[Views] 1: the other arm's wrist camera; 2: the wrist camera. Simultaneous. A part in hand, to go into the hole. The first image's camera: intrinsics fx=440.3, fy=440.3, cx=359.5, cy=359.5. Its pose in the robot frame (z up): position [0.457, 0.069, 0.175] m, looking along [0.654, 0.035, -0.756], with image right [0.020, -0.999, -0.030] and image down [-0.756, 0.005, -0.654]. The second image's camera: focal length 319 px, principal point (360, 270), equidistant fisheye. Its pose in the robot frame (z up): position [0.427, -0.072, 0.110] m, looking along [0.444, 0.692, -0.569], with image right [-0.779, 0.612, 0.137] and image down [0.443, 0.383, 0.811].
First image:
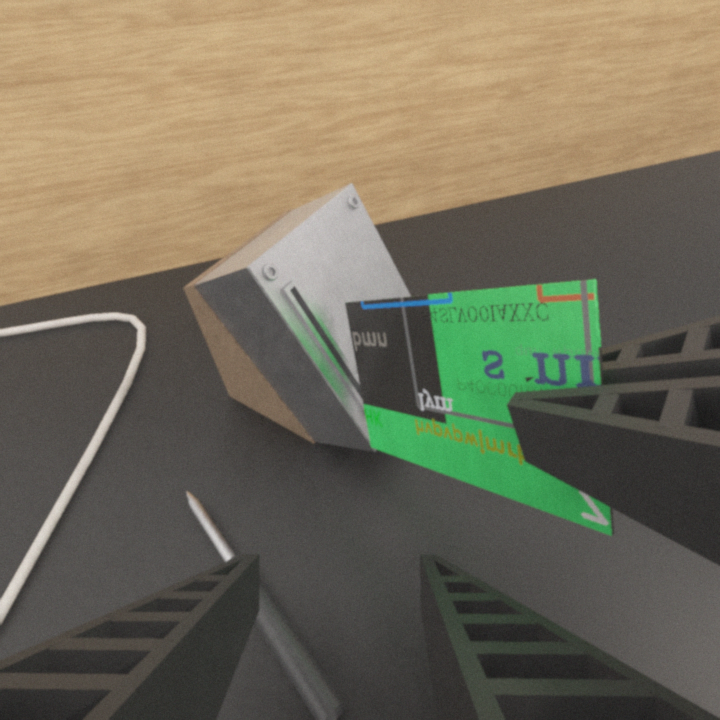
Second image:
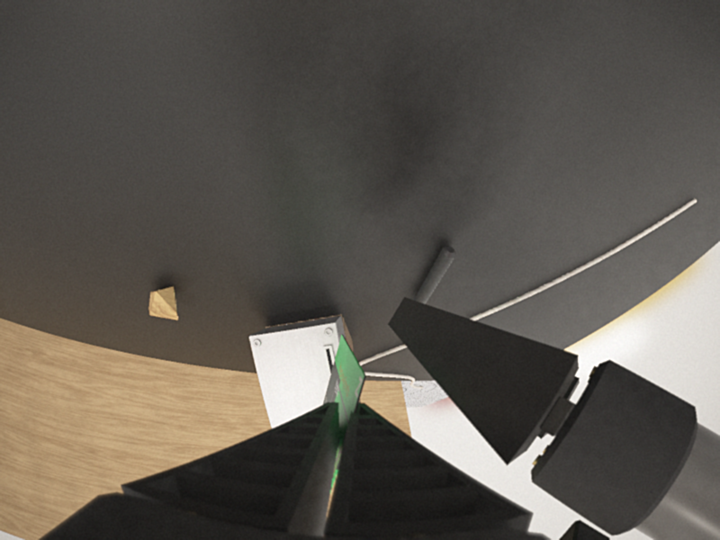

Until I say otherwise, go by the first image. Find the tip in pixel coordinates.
(359, 376)
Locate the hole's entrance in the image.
(335, 353)
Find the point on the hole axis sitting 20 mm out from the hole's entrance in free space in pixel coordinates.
(376, 351)
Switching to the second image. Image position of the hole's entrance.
(335, 389)
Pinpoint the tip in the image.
(331, 374)
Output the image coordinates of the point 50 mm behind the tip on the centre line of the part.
(337, 405)
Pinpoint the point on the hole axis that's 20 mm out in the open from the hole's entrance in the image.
(332, 400)
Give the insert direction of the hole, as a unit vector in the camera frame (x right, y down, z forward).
[0.03, 0.03, 1.00]
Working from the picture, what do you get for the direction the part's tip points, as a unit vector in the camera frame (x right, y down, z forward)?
[-0.15, 0.03, 0.99]
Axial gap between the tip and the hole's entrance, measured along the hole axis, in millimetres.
3.8 mm
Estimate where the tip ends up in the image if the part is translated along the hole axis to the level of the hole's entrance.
(331, 373)
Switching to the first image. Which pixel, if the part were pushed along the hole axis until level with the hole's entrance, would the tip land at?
(351, 376)
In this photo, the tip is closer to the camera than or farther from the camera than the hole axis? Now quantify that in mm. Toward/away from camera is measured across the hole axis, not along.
farther, 7.6 mm
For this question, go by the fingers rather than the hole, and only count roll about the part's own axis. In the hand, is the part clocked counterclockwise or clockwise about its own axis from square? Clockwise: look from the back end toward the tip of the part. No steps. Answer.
clockwise
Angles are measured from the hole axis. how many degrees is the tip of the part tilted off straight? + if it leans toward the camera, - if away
-9.3°
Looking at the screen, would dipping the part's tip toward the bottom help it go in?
Yes
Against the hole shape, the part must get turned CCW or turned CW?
CCW
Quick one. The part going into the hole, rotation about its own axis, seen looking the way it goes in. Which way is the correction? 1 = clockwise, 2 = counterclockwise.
2
